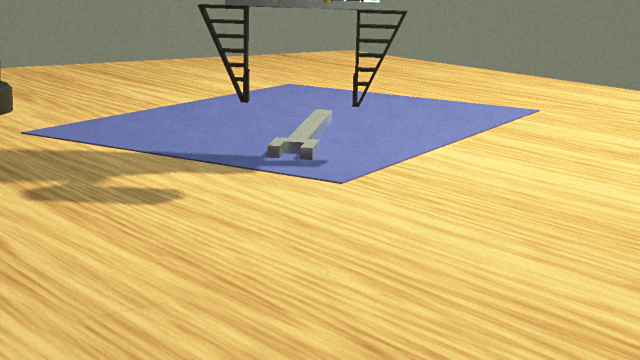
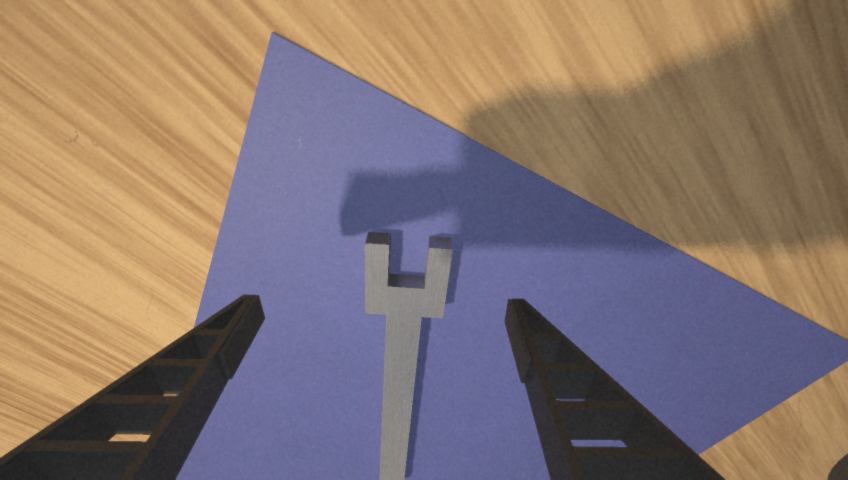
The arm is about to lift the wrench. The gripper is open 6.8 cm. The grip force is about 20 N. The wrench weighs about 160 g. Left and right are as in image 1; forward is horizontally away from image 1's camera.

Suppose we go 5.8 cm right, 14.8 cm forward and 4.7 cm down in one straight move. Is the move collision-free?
No.
